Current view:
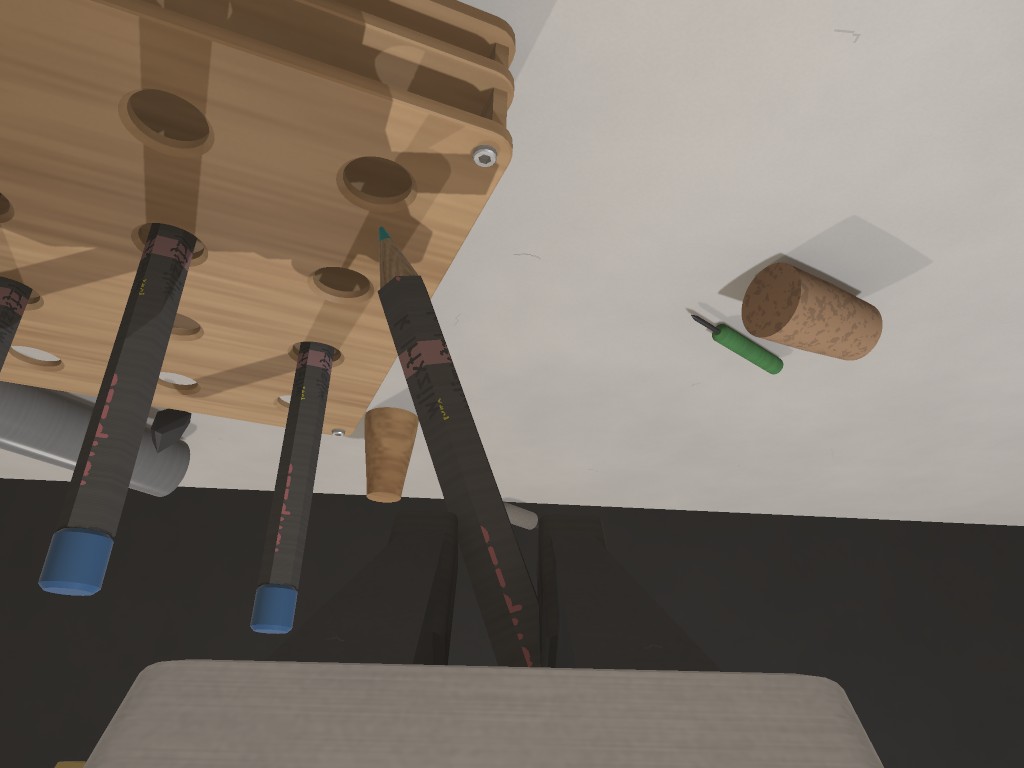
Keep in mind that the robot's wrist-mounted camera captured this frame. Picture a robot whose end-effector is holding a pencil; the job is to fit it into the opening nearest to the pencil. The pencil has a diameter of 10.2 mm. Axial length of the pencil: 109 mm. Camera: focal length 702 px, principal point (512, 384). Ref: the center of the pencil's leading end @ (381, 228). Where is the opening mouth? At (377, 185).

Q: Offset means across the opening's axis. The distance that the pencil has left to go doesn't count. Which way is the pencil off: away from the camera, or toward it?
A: away

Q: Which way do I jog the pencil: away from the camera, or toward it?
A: toward

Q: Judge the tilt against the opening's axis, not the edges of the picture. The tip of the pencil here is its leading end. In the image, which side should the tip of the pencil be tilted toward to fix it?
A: Right

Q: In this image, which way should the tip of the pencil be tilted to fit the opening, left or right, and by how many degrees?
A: Right, 20 degrees
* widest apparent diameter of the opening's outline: 71 px
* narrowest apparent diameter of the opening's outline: 46 px
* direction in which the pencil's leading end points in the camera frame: [-0.33, -0.85, 0.41]
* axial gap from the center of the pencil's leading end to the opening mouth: 9.5 mm
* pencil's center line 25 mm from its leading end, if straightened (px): (367, 334)
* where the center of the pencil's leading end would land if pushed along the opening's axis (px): (386, 192)
